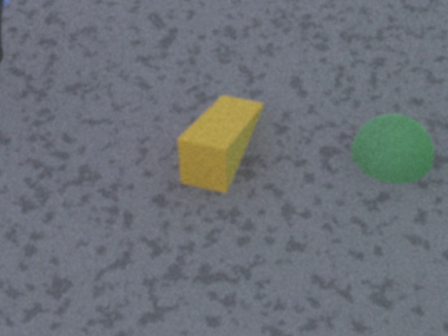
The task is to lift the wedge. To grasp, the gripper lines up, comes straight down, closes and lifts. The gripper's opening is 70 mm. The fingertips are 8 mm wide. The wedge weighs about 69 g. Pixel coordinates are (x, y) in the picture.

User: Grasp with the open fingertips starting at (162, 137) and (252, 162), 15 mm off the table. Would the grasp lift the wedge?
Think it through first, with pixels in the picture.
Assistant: Way in: clear.
The fingers overlap it by 21 mm from their tips.
Width at the pads: 34 mm
Once gripped, the pads press on it head-on.
Weight: about 69 g
Center of mass: (218, 141), 12 mm horizontally from the middle of where it's gripped
The pads can hold that.
Answer: Yes.
